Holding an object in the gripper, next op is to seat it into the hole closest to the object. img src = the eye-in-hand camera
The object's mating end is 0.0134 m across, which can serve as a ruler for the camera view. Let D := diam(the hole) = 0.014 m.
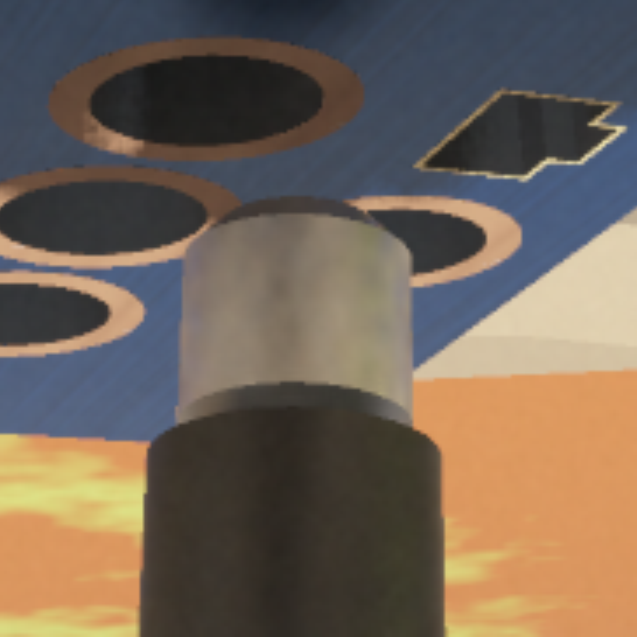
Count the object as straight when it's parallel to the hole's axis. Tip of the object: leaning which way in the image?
Right

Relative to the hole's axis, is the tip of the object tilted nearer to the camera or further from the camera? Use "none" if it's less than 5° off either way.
none

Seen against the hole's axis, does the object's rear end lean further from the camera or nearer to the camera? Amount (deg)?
nearer, 3.9°

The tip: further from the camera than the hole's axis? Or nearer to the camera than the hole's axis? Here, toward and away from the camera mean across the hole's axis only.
further

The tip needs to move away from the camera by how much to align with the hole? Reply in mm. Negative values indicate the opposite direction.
-3

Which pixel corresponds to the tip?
[298, 229]

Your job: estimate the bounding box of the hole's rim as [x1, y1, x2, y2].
[89, 54, 324, 145]

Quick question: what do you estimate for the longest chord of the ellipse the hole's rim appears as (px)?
235 px

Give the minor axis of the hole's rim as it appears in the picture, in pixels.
91 px

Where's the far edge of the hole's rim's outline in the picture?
[210, 145]

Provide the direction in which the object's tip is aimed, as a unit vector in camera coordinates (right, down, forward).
[0.00, -0.84, 0.55]

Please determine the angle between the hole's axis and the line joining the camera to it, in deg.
67.3°

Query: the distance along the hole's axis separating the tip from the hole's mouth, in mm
7 mm

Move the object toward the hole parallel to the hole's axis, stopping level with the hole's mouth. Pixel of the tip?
[293, 120]
